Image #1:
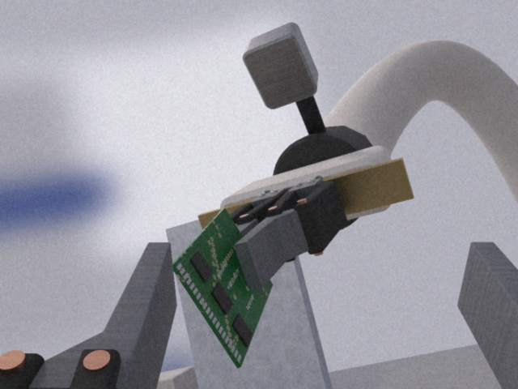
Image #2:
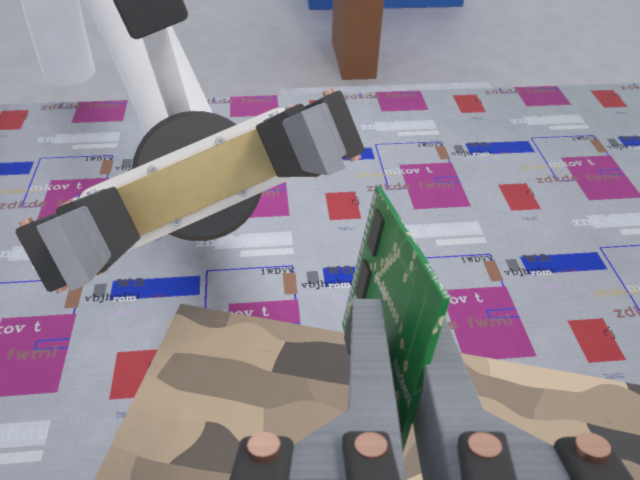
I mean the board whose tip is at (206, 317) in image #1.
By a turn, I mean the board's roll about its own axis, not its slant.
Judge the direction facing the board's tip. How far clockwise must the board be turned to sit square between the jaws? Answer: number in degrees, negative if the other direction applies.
12
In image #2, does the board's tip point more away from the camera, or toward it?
away
